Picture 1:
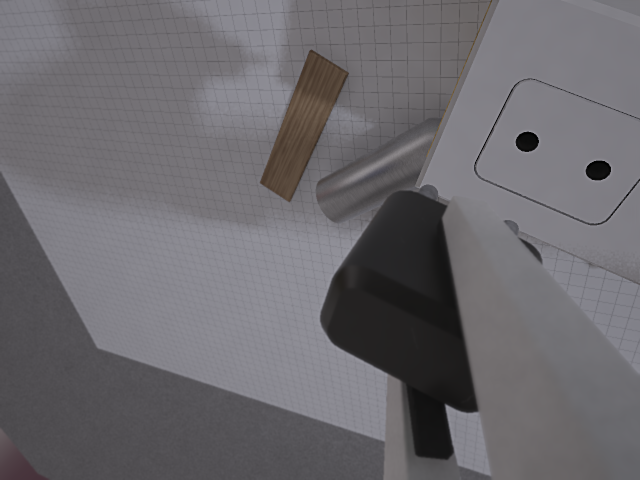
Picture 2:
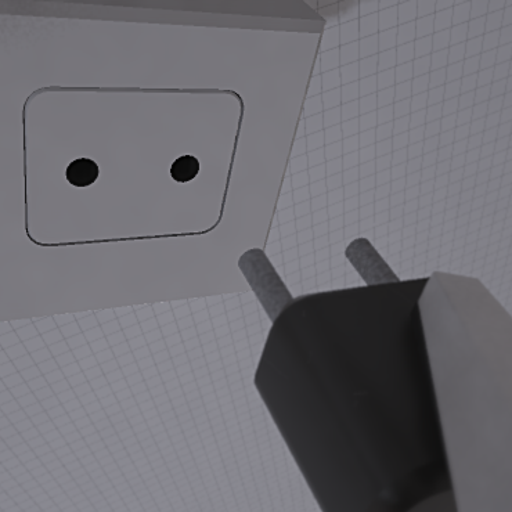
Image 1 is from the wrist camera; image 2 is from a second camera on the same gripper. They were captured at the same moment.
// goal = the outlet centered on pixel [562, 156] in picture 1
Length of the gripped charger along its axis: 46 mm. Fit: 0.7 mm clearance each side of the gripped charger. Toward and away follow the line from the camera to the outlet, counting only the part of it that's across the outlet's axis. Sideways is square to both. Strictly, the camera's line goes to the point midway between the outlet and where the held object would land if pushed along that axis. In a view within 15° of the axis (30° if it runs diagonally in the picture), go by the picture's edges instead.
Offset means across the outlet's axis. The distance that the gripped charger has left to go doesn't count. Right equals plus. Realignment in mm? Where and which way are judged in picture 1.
17 mm
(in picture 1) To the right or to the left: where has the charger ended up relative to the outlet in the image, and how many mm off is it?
To the left, 17 mm
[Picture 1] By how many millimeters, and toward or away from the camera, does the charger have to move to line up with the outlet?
1 mm toward the camera.
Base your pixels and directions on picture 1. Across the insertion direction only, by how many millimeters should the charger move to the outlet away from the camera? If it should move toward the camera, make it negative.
-1 mm
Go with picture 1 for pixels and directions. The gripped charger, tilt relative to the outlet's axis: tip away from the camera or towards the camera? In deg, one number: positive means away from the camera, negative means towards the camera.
2
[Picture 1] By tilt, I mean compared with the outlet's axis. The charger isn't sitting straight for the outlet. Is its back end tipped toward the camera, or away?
Toward
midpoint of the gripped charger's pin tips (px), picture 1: [468, 209]
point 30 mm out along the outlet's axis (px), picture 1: [553, 215]
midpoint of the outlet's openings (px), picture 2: [135, 170]
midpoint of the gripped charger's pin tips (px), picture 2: [305, 251]
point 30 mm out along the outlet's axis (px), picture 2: [192, 276]
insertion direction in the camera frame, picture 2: [-0.40, -0.69, 0.61]
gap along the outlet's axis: 3.3 cm
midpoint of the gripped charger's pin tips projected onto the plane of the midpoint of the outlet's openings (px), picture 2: [225, 142]
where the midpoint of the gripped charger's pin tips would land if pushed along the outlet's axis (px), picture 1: [492, 148]
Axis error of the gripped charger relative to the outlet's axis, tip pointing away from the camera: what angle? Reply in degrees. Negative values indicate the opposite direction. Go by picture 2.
-2
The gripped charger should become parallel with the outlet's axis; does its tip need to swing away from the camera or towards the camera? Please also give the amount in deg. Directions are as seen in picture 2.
2° away
